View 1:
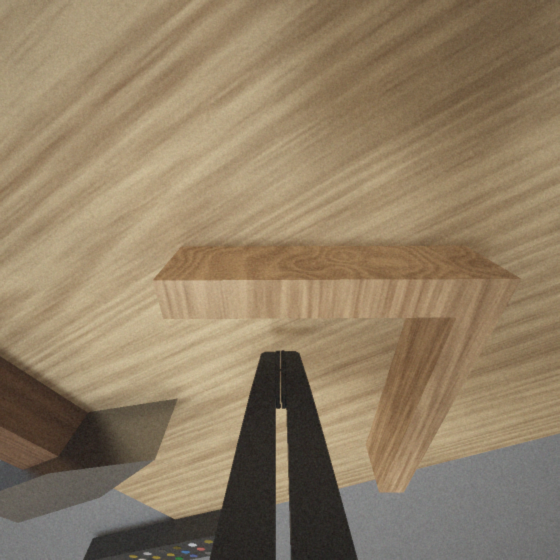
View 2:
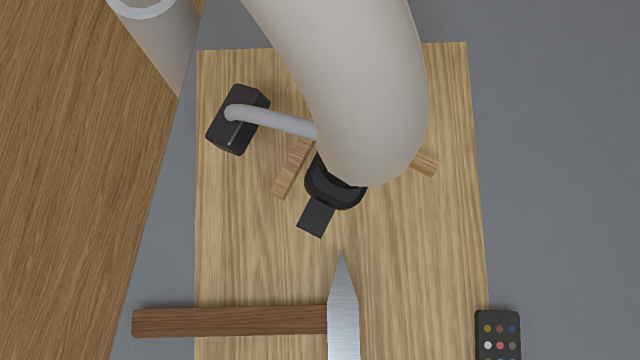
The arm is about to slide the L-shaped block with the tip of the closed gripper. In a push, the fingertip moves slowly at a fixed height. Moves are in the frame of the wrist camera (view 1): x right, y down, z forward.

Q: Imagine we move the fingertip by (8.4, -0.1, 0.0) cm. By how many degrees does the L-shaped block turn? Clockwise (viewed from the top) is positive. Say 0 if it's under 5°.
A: 0
